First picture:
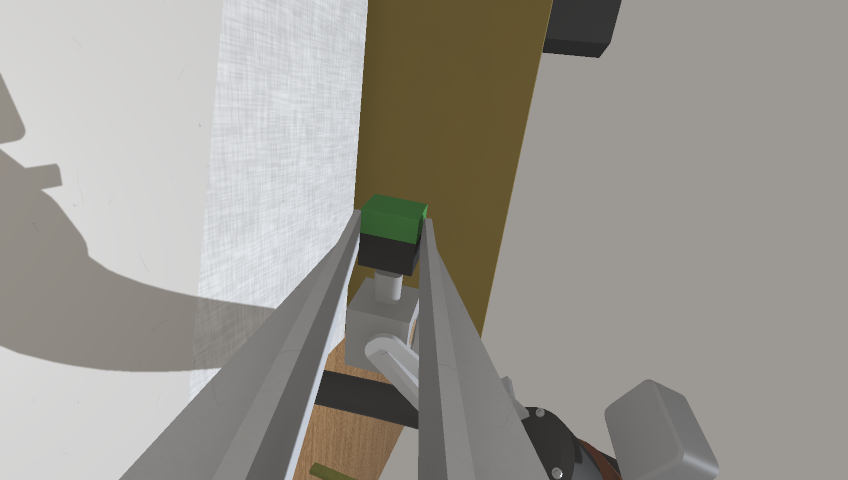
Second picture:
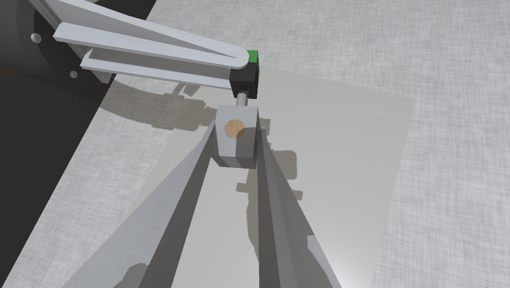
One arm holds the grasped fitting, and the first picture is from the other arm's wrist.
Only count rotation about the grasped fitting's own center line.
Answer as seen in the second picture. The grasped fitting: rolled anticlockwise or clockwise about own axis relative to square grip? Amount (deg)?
Anticlockwise, 9.8°
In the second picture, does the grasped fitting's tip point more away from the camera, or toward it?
Away
